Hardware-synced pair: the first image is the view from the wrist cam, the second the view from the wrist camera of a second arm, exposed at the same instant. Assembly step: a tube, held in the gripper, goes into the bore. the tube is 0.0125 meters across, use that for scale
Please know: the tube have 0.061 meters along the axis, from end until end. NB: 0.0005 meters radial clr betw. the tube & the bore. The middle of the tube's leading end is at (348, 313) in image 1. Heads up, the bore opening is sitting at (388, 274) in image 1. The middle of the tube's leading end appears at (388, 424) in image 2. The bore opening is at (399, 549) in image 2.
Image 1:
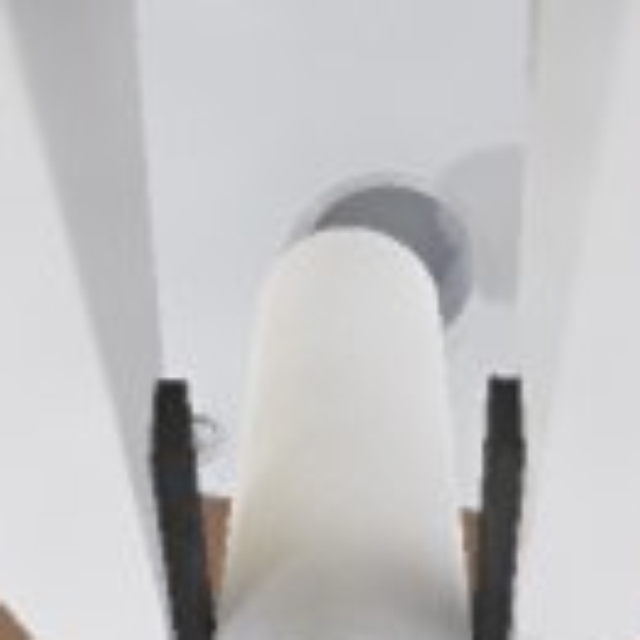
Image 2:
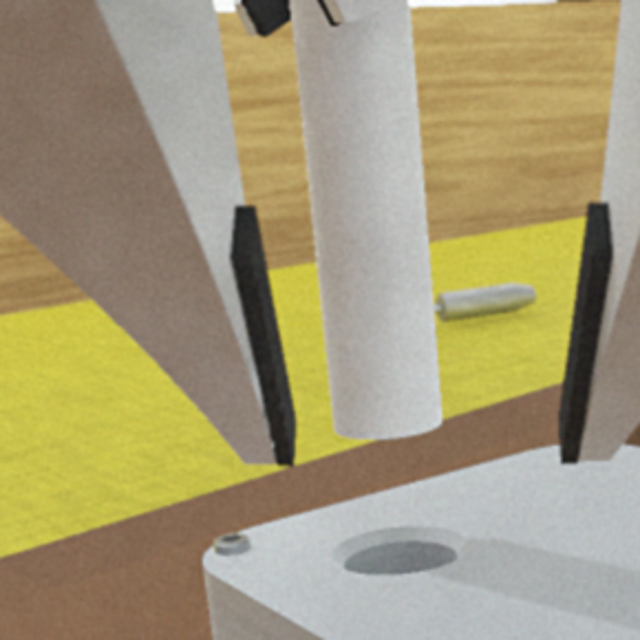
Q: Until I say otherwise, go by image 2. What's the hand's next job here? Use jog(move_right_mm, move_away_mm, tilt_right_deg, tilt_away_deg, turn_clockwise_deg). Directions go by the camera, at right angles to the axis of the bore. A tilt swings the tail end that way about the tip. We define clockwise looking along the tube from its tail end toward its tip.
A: jog(0.1, -3.5, 0, 0, 0)
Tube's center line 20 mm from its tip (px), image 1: (346, 423)
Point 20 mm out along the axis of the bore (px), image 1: (392, 368)
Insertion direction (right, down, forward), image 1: [-0.01, -0.55, 0.83]
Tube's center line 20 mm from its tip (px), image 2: (372, 249)
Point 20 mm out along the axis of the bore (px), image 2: (384, 380)
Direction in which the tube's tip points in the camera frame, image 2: [0.07, 0.95, 0.29]
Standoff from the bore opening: 0.014 m
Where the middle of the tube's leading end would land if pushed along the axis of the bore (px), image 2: (398, 539)
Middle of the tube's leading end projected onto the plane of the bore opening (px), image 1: (349, 251)

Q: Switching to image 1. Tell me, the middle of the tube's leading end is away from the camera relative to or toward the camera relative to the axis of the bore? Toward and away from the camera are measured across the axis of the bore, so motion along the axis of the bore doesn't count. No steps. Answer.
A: Toward

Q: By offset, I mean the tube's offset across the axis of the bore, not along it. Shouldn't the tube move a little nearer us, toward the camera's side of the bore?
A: No
